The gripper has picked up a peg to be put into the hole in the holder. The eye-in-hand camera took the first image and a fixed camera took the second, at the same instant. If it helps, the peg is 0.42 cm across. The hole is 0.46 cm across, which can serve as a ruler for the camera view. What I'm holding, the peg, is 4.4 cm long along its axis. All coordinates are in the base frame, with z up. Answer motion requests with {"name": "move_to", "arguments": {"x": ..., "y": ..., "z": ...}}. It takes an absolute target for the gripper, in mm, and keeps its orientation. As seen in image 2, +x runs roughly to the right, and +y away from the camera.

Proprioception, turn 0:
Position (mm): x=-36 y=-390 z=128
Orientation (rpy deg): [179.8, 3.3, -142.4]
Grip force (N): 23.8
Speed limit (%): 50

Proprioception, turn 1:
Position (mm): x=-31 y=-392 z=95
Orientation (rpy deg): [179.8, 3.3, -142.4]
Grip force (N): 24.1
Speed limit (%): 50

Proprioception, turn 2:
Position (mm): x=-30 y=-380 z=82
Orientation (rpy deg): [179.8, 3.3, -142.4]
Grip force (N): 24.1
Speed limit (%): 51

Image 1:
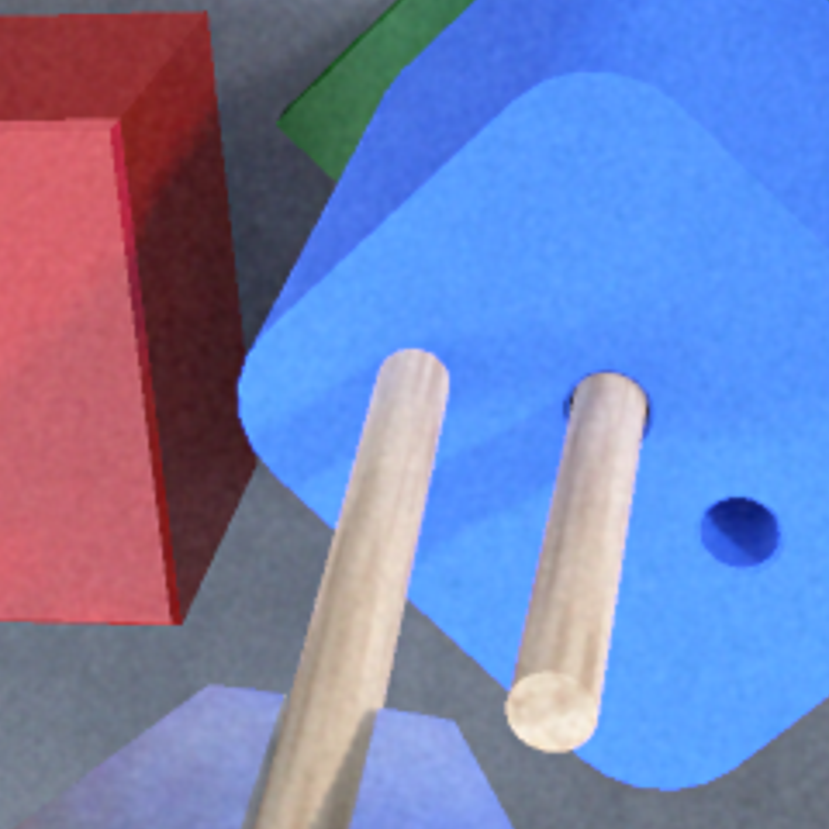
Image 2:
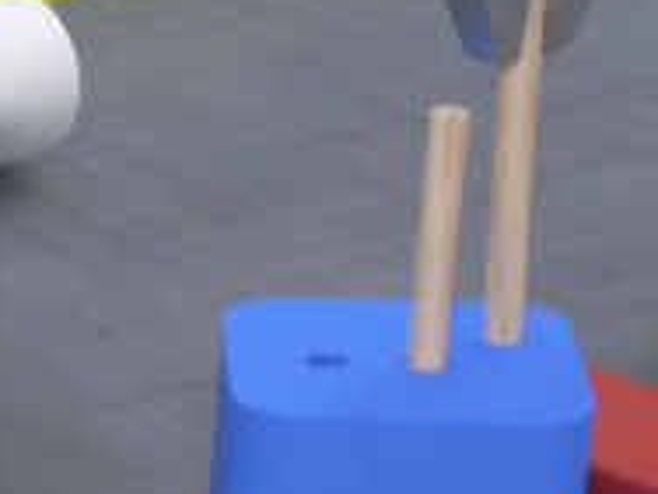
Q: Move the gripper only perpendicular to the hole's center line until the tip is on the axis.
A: {"name": "move_to", "arguments": {"x": -50, "y": -387, "z": 82}}
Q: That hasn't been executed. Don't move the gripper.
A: {"name": "move_to", "arguments": {"x": -30, "y": -380, "z": 82}}
